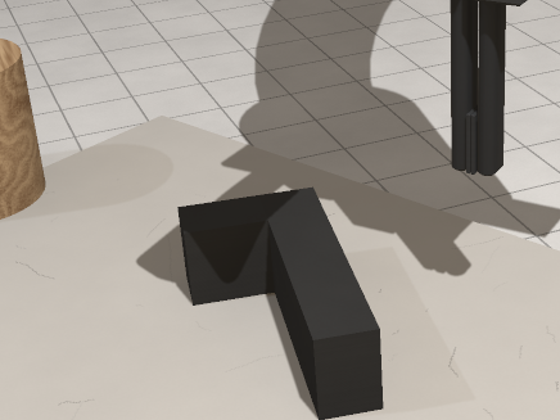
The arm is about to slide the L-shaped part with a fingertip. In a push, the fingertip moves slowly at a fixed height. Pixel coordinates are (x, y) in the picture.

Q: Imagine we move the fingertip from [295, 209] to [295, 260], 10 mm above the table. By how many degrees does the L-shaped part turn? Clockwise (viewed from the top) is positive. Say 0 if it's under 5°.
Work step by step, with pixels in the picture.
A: In the picture, it goes mostly down.
The center of mass is at [293, 282]. Projected to the push's height, it's at [294, 295].
The push's line passes through the center of mass.
Pushing down, through the center of mass, slides it with almost no turn.
Answer: 0
